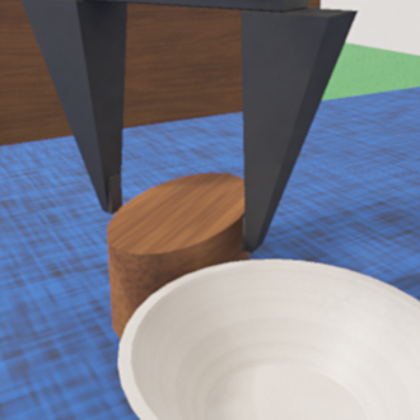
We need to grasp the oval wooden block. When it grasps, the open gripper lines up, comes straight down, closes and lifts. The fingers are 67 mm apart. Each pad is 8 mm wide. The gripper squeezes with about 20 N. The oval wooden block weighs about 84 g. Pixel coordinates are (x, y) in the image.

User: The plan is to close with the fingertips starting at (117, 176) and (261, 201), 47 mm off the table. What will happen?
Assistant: The fingers miss it, and close on air.
